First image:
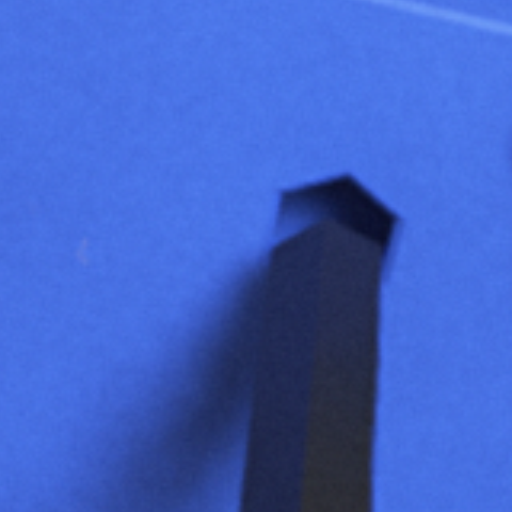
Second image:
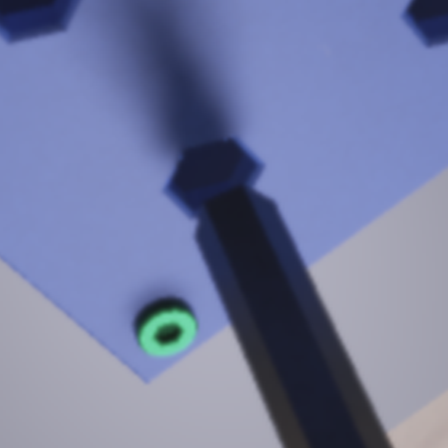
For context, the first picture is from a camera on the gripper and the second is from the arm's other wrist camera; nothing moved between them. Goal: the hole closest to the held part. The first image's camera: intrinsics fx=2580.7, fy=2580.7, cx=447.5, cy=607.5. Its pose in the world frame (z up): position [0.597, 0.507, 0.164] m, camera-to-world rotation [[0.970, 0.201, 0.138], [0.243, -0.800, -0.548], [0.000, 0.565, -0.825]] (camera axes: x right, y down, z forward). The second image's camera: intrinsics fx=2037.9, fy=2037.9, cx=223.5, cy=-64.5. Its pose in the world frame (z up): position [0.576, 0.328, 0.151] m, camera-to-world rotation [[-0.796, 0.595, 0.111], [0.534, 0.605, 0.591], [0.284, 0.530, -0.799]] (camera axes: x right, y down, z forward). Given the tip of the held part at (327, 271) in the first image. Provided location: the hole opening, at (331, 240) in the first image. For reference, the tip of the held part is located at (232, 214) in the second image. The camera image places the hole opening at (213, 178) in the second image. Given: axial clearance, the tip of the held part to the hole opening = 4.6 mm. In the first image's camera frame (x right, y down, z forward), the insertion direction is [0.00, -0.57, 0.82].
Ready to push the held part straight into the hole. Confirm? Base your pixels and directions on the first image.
No. Turn the held part 14° clockwise, as seen from its back end. Then guide it straight in.
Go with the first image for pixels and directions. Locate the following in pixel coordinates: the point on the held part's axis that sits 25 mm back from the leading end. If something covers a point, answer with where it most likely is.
(308, 502)
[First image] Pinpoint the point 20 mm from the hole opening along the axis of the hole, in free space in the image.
(317, 410)
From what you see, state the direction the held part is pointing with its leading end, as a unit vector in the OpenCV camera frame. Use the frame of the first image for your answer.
[0.00, -0.57, 0.82]
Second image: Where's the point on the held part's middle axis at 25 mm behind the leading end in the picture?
(333, 438)
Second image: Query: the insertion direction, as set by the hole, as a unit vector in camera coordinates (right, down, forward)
[-0.28, -0.53, 0.80]
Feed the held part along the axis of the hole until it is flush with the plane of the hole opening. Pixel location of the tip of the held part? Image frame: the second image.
(216, 179)
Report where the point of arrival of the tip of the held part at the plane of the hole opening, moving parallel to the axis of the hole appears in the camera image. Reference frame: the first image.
(330, 235)
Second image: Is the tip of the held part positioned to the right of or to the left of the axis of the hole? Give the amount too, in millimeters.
0 mm
